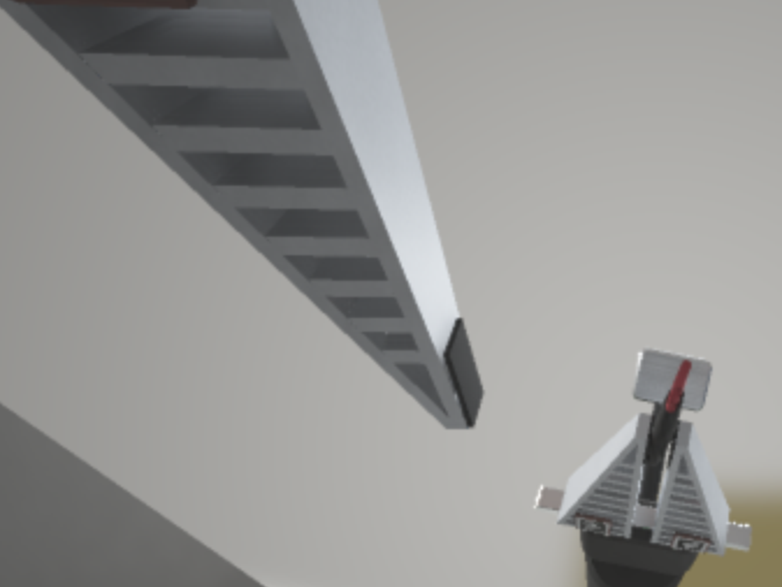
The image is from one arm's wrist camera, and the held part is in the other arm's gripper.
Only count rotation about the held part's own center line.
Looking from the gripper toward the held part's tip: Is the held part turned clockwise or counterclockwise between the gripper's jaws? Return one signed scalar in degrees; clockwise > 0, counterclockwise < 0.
-9.9
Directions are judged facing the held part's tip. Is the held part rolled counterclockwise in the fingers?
No
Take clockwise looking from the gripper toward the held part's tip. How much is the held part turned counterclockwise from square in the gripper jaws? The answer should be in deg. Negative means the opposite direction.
9.9
